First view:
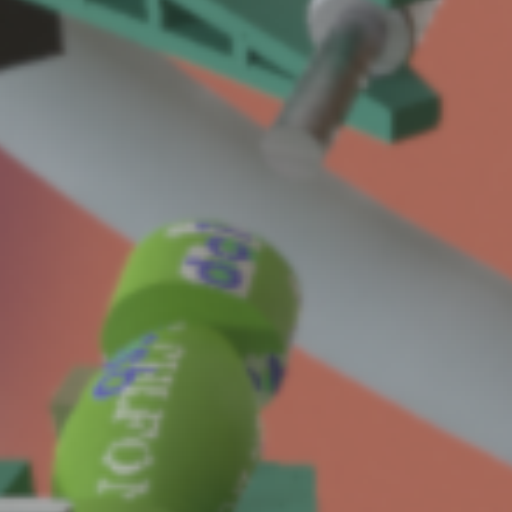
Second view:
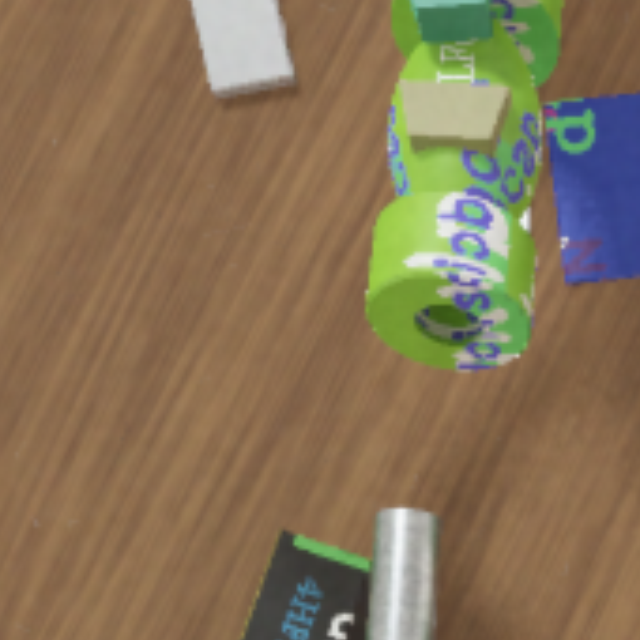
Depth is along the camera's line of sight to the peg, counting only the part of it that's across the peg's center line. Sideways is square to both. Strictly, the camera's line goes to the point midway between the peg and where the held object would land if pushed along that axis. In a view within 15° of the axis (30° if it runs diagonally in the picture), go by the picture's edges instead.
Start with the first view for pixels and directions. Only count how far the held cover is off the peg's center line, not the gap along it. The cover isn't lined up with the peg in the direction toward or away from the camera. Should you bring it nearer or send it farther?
Nearer

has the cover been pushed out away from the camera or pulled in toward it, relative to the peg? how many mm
pushed out away from the camera, 3 mm

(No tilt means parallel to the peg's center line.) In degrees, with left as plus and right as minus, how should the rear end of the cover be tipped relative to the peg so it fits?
+7.0°

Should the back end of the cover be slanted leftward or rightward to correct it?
It should be slanted leftward.

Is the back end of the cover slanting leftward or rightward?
It slants rightward.
